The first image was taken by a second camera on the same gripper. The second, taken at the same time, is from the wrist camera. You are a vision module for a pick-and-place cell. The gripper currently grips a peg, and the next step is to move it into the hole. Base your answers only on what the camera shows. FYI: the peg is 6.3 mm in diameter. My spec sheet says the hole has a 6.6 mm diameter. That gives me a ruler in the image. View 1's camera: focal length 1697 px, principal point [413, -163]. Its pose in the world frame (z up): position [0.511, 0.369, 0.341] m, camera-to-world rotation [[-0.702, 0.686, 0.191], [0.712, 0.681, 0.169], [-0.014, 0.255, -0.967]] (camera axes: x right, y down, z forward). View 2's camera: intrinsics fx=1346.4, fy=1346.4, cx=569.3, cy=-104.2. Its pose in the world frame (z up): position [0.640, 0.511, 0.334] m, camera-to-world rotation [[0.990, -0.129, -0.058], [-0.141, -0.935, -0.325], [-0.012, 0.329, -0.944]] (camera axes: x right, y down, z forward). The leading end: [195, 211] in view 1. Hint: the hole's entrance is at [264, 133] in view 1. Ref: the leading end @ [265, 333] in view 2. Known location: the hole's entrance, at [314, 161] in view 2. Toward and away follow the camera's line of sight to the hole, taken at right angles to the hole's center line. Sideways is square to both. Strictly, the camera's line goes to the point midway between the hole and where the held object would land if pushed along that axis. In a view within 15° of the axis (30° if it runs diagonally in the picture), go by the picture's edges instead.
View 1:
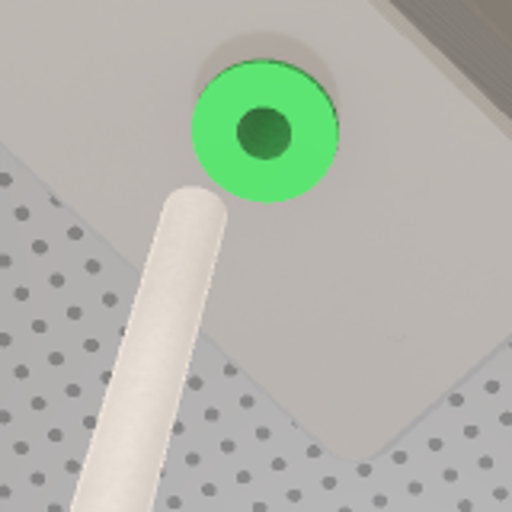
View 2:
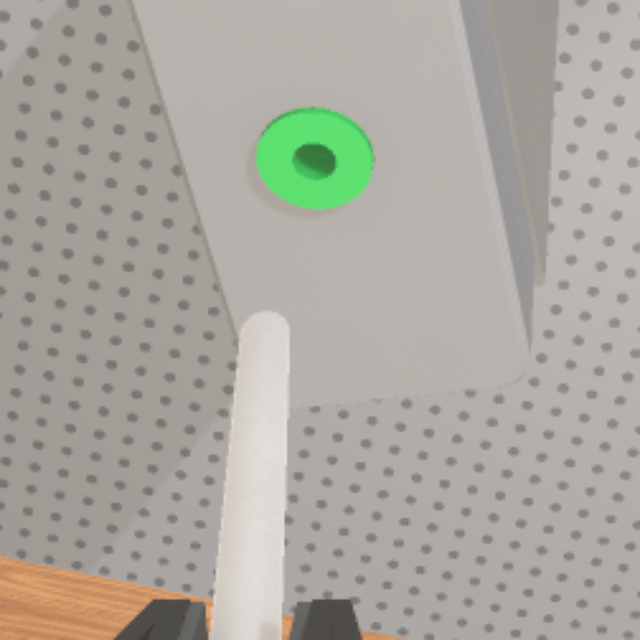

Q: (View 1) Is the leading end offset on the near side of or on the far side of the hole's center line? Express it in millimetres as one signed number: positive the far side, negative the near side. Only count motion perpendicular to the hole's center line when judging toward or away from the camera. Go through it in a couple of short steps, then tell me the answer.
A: View 1: leading end at [195, 211], hole at [264, 133]
View 2: leading end at [265, 333], hole at [314, 161]
Let g be the gap along the axis, d the offset away from view 1's camera, and s the offset to the right in view 1
s ≈ -3.1 mm
In view 1 it looks 9.6 mm out along the axis: 0.39 g + 0.92 d + 0.02 s = 9.6
In view 2 it looks 22.4 mm out along the axis: 0.6 g - 0.58 d - 0.56 s = 22.4
Solving: g = 31.6 mm, d = -2.9 mm
=> -2.9
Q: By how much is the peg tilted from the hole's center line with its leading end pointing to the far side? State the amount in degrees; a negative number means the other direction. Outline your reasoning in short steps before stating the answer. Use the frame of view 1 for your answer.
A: Leading end at [195, 211]
30 mm back along its center line: [126, 454]
If it were straight, that would be at [121, 362]
The difference has a component of 90.5 px to the far side
At about 10.91 px/mm, that's 90.5 / 10.91 = 8.3 mm
Its rear end leans asin(8.3 / 30) = 16° that way, so its leading end points to the near side
=> -16
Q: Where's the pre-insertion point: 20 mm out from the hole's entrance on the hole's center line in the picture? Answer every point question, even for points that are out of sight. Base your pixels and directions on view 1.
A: [233, 202]
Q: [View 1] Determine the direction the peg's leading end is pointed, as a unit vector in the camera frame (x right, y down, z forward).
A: [0.08, -0.48, 0.87]
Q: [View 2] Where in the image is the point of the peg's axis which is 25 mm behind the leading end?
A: [258, 444]
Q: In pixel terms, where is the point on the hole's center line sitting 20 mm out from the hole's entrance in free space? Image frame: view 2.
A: [288, 248]
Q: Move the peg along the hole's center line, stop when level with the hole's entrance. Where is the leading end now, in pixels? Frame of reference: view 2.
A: [308, 184]
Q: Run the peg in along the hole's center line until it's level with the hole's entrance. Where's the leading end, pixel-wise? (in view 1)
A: [250, 100]
